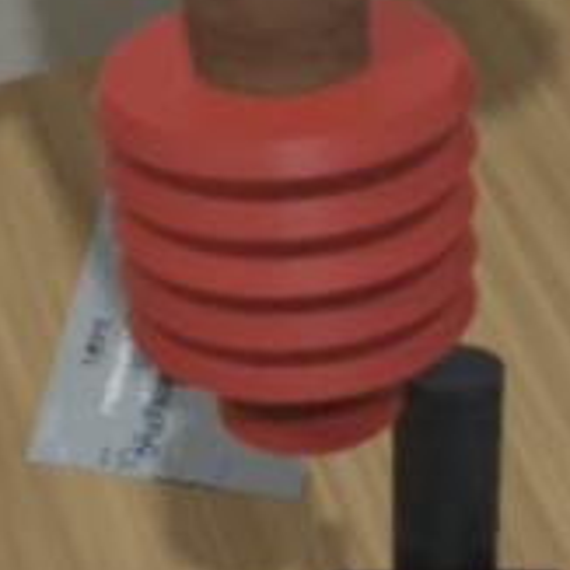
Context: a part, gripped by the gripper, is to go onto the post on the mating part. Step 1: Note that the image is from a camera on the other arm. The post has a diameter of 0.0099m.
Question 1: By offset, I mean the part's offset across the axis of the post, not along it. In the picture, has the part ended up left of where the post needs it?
Yes

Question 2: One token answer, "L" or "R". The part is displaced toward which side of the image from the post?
L

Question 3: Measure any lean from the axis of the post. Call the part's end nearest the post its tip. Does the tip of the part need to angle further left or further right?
Further left

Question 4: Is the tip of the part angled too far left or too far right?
Too far right

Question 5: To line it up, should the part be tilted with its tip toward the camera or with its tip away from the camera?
Tilt it 10° with its tip toward the camera.

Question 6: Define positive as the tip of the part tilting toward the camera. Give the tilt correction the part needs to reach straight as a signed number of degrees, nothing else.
10

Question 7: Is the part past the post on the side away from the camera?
No

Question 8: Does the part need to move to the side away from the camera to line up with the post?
Yes

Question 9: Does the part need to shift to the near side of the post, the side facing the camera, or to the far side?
far
